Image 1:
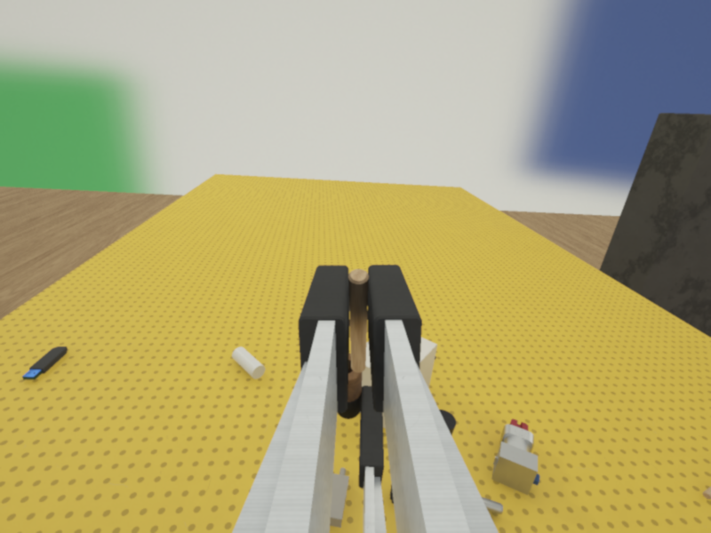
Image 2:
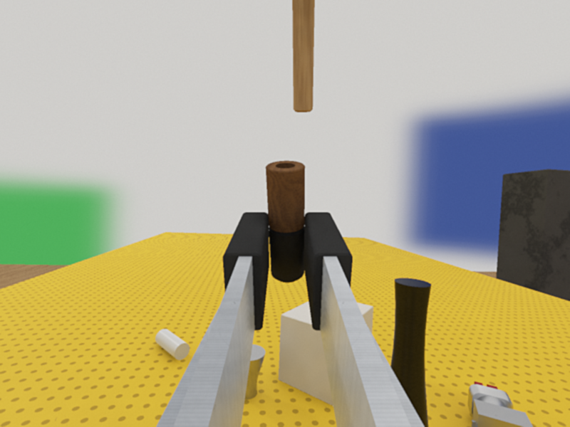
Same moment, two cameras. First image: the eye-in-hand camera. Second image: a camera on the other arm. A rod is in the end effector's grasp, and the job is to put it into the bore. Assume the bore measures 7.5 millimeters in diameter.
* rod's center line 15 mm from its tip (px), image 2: (303, 57)
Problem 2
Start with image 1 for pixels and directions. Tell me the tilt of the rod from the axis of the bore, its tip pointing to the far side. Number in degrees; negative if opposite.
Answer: 0
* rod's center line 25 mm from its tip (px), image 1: (358, 334)
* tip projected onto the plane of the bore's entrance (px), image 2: (302, 173)
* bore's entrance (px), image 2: (285, 165)
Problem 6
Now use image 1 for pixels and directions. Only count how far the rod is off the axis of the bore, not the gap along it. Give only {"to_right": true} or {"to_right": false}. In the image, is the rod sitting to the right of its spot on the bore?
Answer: {"to_right": true}
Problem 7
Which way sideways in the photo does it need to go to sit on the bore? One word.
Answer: left
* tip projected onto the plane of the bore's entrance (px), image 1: (358, 387)
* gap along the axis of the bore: 20.2 mm
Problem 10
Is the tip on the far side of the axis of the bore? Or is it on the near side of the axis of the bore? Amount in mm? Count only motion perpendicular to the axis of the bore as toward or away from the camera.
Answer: 10.6 mm to the near side
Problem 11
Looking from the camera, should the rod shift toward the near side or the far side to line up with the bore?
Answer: Far side
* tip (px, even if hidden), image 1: (358, 366)
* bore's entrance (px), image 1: (346, 366)
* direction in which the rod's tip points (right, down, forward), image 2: [0.02, 0.91, 0.42]
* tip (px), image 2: (303, 111)
